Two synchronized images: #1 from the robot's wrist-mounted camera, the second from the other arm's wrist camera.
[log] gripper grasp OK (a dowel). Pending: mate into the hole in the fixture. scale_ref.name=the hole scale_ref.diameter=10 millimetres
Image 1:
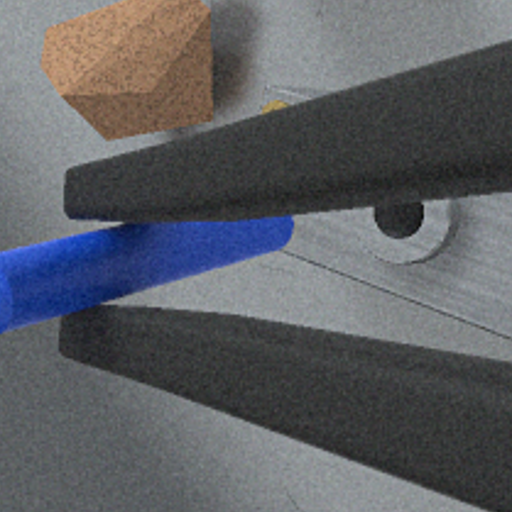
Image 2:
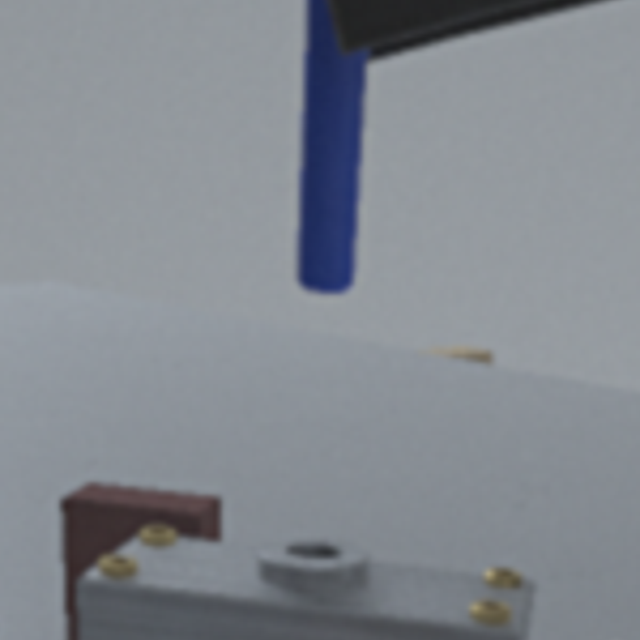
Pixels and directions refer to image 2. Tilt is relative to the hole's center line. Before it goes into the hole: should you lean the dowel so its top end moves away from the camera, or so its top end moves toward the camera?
away
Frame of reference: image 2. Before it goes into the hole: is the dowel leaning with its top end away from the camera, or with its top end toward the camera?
toward
